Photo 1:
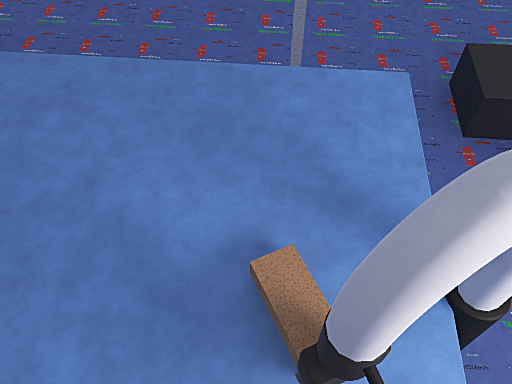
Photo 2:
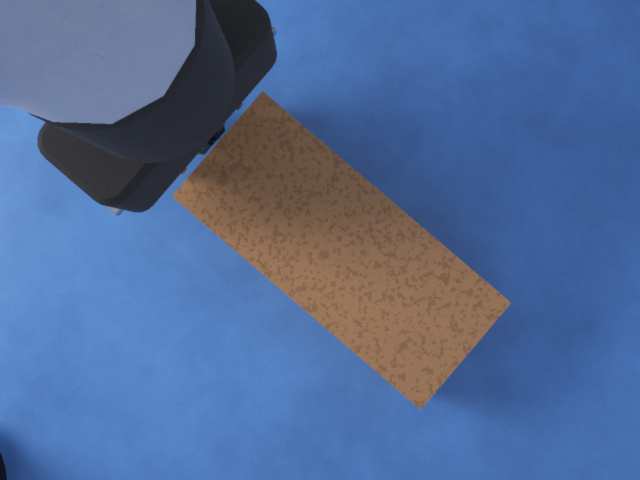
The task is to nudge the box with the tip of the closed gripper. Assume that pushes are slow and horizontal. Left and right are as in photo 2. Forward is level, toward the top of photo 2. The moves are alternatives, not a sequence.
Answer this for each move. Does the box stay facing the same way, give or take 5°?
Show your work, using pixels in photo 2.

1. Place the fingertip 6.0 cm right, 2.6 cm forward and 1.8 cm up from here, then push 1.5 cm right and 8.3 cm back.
Center of mass: (339, 249)
Path: (308, 78) to (337, 232)
The line of the push goes through the center of mass.
The fingertip meets that side 51° from head-on, so it slides along it, and the force ends up right of the center of mass.
That turns it counterclockwise.
Answer: No

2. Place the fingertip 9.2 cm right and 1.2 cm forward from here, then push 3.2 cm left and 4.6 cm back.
Center of mass: (339, 249)
Path: (365, 112) to (308, 193)
Looking along the push, its line passes 3.3 cm right of the center of mass.
Pushing on the right turns it counterclockwise.
Answer: No

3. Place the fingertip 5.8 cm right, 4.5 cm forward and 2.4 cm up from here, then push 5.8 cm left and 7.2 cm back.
Center of mass: (339, 249)
Path: (304, 40) to (194, 176)
Looking along the push, its line passes 8.4 cm right of the center of mass.
Pushing on the right turns it counterclockwise.
Answer: No

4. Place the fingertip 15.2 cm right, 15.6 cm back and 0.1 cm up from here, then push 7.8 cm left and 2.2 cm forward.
Center of mass: (339, 249)
Path: (473, 410) to (333, 371)
Looking along the push, its line passes 6.6 cm left of the center of mass.
Pushing on the left turns it clockwise.
Answer: No

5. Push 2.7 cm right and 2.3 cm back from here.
Center of mass: (339, 249)
Path: (203, 133) to (250, 173)
The line of the push goes through the center of mass.
That leaves almost no lever to turn it.
Answer: Yes

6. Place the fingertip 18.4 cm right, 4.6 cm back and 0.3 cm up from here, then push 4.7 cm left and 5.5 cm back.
Center of mass: (339, 249)
Path: (531, 213) to (448, 311)
Looking along the push, its line passes 6.8 cm left of the center of mass.
Pushing on the left turns it clockwise.
Answer: No

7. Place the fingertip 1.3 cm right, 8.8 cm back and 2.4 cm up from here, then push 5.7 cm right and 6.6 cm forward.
Center of mass: (339, 249)
Path: (218, 291) to (326, 165)
Looking along the push, its line passes 3.4 cm left of the center of mass.
Pushing on the left turns it clockwise.
Answer: No
